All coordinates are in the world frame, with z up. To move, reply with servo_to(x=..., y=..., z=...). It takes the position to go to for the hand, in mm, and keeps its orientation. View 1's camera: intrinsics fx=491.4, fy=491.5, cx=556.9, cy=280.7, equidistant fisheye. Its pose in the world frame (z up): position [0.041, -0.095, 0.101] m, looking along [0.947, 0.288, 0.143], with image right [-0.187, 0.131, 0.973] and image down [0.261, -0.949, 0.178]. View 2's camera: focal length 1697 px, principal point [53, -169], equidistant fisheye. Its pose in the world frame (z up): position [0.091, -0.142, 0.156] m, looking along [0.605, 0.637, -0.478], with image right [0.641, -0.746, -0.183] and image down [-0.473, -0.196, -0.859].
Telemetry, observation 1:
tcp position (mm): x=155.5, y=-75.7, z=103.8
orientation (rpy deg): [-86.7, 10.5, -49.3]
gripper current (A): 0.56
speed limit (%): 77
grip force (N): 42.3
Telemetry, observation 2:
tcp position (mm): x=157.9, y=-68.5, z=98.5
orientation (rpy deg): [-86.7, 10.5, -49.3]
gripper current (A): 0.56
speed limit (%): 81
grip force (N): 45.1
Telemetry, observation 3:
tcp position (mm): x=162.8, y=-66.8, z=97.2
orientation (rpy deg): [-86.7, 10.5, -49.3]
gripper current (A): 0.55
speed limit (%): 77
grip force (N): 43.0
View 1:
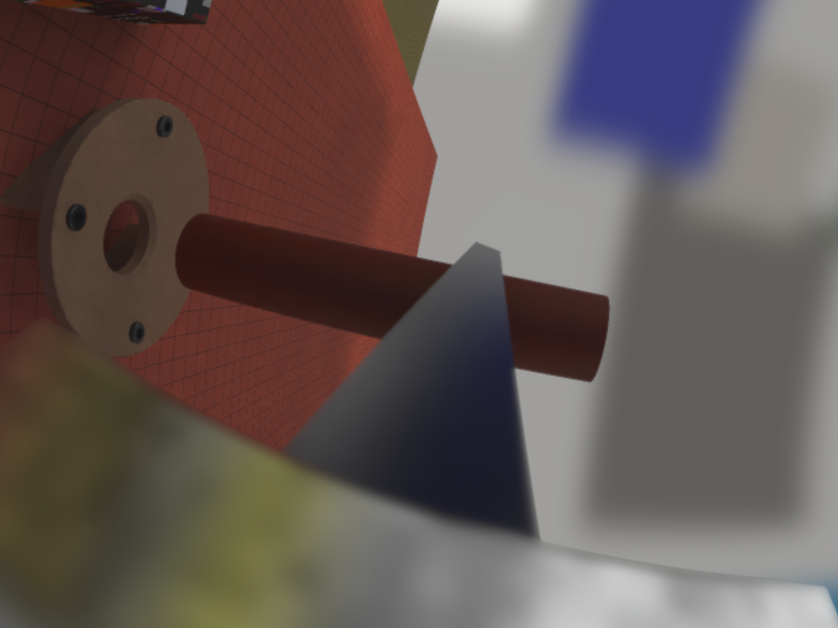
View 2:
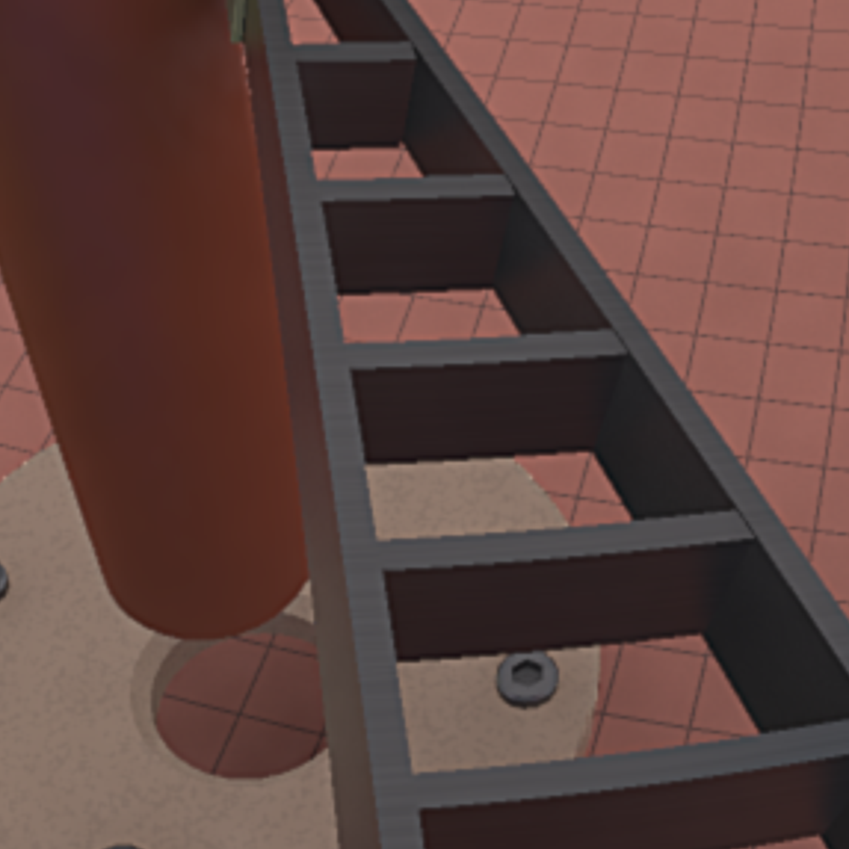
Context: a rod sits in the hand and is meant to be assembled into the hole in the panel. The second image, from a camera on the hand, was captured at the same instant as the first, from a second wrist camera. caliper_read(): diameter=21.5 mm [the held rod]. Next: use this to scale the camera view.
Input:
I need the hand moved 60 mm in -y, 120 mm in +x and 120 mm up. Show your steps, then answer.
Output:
Now at x=162.8, y=-66.8, z=97.2
Move by x=120.0, y=-60.0, z=120.0
x: 162.8 + 120.0 = 282.8
y: -66.8 - 60.0 = -126.8
z: 97.2 + 120.0 = 217.2
Answer: servo_to(x=282.8, y=-126.8, z=217.2)
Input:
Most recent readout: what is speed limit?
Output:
77%
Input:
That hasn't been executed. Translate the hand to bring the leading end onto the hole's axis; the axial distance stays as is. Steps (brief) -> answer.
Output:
Now at x=162.8, y=-66.8, z=97.2
Move by x=1.9, y=-0.1, z=0.0
x: 162.8 + 1.9 = 164.7
y: -66.8 - 0.1 = -66.9
z: 97.2 + 0.0 = 97.2
Answer: servo_to(x=164.7, y=-66.9, z=97.2)
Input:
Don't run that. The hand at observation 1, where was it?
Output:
x=155.5, y=-75.7, z=103.8
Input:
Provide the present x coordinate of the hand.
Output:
162.8 mm
